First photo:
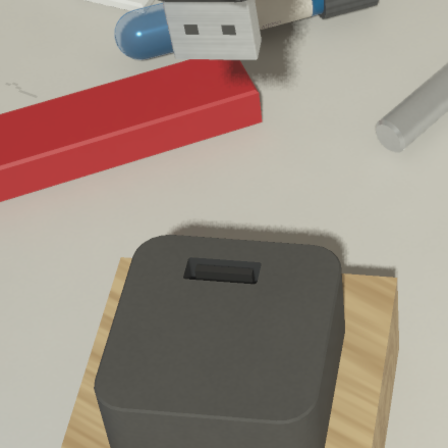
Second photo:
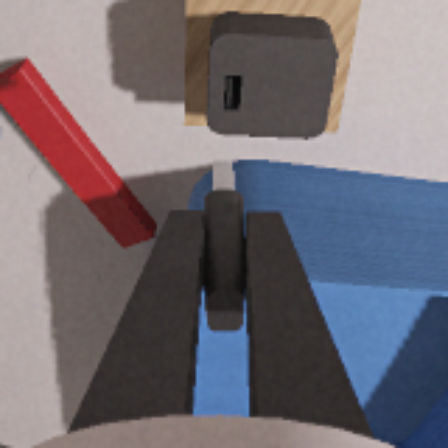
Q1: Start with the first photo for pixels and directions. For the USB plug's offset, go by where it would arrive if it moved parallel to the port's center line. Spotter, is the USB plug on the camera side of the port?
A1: No
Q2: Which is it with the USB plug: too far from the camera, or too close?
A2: Too far from the camera, 1.4 mm.
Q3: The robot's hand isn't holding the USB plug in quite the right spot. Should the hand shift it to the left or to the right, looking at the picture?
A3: It should shift it to the left.
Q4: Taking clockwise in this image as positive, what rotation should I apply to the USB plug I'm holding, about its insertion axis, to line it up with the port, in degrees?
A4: +2°
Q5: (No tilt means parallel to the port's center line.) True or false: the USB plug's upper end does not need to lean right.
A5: false
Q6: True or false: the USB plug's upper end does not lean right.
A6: true
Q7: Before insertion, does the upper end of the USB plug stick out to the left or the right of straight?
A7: left
